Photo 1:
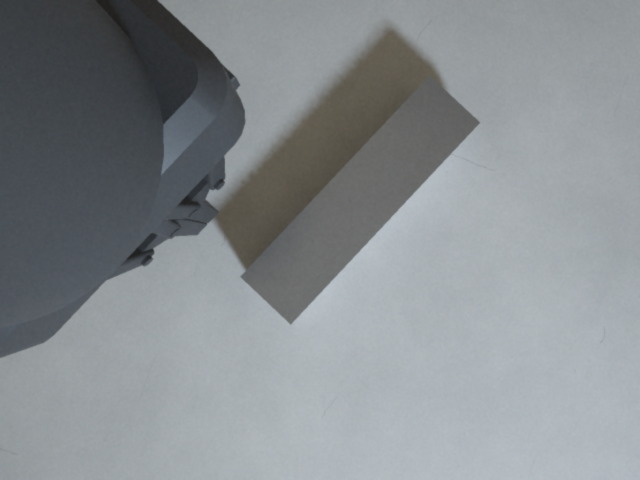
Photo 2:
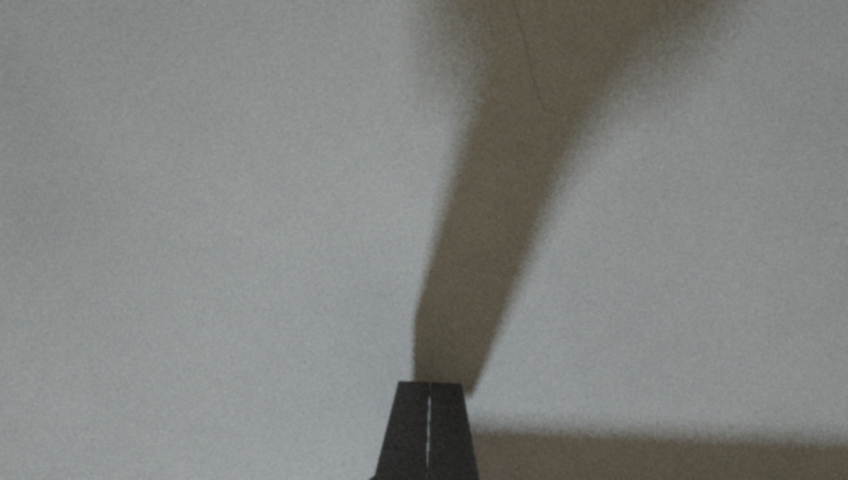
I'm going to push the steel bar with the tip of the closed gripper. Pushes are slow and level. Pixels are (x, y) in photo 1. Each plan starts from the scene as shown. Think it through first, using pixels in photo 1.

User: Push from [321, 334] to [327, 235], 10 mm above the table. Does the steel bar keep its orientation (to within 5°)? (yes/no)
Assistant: Center of mass: [358, 201]
Looking along the push, its line passes 14 mm left of the center of mass.
Pushing on the left turns it clockwise.
Answer: no

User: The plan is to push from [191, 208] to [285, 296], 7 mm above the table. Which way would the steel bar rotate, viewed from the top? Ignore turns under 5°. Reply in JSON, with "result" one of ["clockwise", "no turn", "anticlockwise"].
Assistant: Center of mass: [358, 201]
Looking along the push, its line passes 58 mm right of the center of mass.
Pushing on the right turns it counterclockwise.
Answer: {"result": "anticlockwise"}

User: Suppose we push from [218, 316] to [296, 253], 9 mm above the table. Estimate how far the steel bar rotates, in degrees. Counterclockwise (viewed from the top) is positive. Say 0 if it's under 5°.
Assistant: Center of mass: [358, 201]
Looking along the push, its line passes 1 mm right of the center of mass.
That leaves almost no lever to turn it.
Answer: 0

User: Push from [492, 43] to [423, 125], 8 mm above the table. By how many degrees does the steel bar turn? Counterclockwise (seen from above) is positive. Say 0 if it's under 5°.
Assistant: Center of mass: [358, 201]
The line of the push goes through the center of mass.
That leaves almost no lever to turn it.
Answer: 0

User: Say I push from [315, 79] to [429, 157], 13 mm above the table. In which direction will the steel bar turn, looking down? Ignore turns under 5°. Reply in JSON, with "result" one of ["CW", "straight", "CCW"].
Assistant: Center of mass: [358, 201]
Looking along the push, its line passes 36 mm left of the center of mass.
Pushing on the left turns it clockwise.
Answer: {"result": "CW"}
